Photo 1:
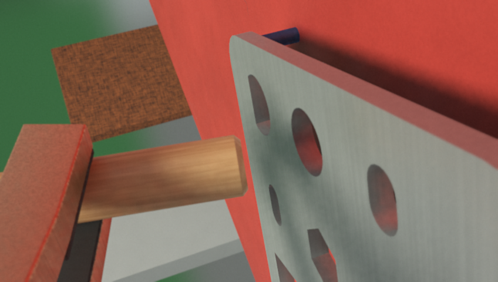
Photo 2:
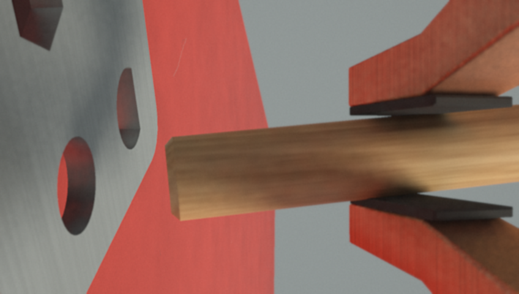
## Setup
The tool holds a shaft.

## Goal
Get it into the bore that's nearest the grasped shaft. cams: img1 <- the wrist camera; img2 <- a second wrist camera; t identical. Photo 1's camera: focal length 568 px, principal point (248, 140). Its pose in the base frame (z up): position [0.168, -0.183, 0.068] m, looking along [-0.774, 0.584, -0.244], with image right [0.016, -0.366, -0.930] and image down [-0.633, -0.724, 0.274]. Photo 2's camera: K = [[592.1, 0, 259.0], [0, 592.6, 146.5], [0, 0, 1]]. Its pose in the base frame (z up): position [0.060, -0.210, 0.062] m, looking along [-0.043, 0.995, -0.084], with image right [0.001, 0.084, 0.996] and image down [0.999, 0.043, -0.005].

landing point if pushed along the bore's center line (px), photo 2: (77, 179)
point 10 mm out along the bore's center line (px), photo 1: (268, 153)

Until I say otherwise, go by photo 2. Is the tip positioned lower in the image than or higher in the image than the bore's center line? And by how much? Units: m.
higher, 0.0011 m

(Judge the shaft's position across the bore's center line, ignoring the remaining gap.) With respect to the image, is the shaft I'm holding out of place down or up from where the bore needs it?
up
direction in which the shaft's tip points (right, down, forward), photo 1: [0.99, -0.16, 0.02]

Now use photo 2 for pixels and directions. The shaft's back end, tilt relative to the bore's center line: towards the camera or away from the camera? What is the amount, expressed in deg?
away, 14 degrees

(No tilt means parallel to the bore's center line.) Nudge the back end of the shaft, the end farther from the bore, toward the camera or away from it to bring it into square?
Toward the camera
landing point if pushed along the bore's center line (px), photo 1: (306, 145)
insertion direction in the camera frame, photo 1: [0.93, -0.27, 0.24]
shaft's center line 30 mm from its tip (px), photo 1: (118, 184)
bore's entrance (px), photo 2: (78, 185)
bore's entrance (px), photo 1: (306, 142)
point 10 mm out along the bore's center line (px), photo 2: (133, 185)
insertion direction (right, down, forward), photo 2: [-1.00, 0.00, 0.08]

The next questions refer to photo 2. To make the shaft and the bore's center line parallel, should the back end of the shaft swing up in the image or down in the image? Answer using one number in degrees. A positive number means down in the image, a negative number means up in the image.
6

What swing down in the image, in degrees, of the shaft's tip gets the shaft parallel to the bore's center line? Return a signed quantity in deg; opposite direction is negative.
-6
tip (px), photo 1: (244, 164)
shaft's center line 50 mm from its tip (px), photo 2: (437, 151)
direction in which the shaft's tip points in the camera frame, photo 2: [-0.98, 0.10, -0.16]

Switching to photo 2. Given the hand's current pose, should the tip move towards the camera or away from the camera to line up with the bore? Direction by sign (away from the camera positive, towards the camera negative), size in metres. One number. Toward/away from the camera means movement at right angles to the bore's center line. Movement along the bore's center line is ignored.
0.0002
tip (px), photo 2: (167, 179)

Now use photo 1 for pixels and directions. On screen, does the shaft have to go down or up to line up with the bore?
Up

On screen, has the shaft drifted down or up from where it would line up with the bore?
Down
